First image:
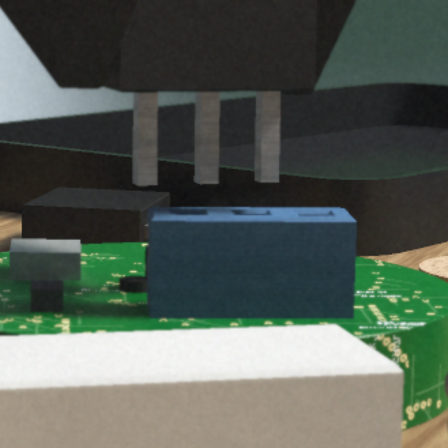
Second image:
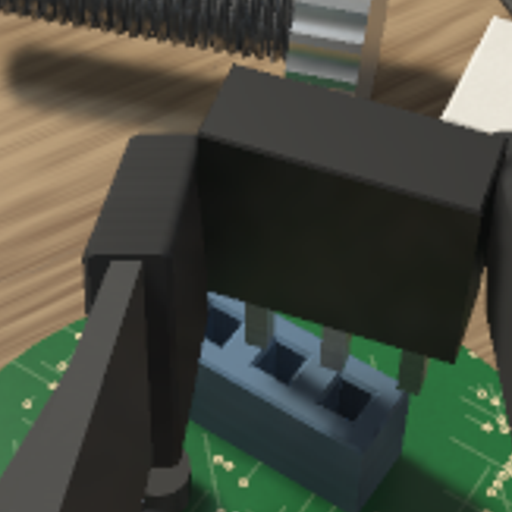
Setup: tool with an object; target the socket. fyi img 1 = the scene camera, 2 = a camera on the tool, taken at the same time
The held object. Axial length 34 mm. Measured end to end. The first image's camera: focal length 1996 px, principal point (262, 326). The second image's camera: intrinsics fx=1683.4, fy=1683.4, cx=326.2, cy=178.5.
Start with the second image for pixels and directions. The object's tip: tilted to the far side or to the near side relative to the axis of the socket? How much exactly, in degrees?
Far side, 0.7 deg
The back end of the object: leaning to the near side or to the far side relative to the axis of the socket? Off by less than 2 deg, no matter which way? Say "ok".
ok
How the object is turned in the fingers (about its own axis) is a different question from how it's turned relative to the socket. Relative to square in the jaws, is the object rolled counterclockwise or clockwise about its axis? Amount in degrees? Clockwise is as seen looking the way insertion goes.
Clockwise, 18.4 deg
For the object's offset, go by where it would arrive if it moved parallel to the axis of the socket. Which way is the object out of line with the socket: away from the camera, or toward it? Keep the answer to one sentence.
It is out of line toward the camera.
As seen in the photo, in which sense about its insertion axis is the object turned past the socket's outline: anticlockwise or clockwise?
anticlockwise
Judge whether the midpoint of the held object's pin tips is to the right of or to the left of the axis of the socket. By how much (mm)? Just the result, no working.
Right, 5 mm
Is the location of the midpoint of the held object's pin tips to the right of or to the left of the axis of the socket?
Right
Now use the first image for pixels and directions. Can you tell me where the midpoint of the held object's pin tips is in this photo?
(206, 182)
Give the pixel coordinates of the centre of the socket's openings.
(251, 212)
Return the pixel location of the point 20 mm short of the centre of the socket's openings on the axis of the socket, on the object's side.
(254, 52)
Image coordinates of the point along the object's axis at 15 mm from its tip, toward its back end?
(208, 61)
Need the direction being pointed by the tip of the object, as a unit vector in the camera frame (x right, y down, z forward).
[-0.02, 0.98, 0.19]
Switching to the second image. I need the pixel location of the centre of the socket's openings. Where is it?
(281, 360)
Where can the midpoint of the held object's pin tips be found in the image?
(334, 360)
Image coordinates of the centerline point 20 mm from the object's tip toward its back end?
(344, 237)
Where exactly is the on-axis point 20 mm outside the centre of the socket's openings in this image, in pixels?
(287, 238)
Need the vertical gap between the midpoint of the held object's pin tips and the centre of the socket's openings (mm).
4 mm
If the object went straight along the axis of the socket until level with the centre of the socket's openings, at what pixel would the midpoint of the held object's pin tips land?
(332, 381)
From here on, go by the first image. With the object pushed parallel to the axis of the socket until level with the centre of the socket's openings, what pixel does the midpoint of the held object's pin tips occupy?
(205, 213)
